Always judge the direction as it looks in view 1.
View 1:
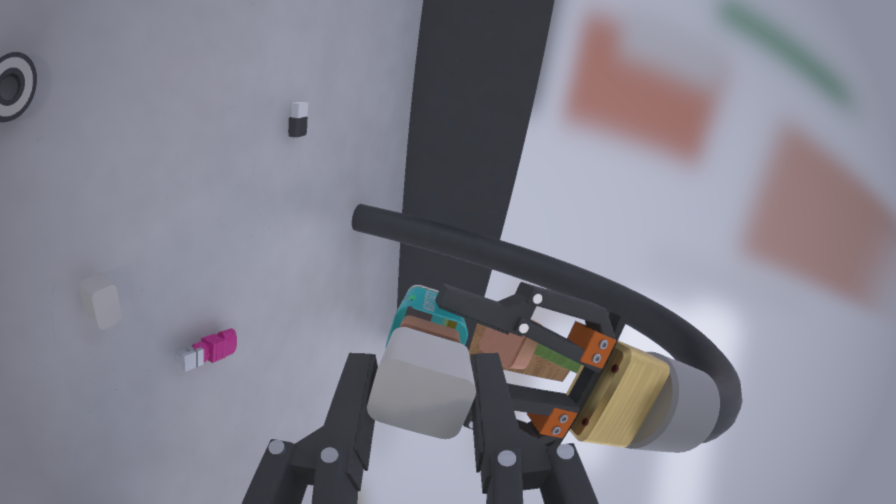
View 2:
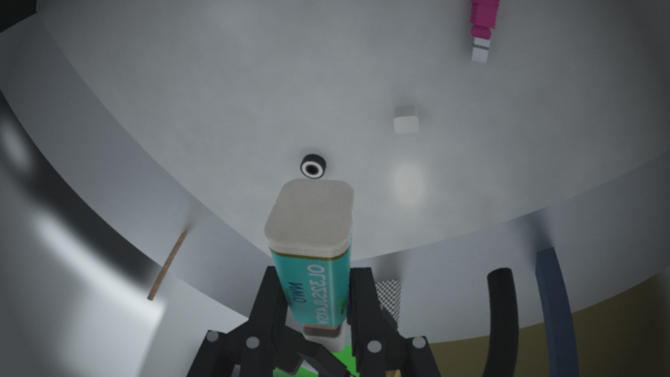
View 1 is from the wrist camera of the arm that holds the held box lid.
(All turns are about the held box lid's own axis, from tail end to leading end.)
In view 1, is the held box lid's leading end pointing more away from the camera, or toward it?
Away
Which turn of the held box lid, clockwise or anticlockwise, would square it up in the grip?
Anticlockwise
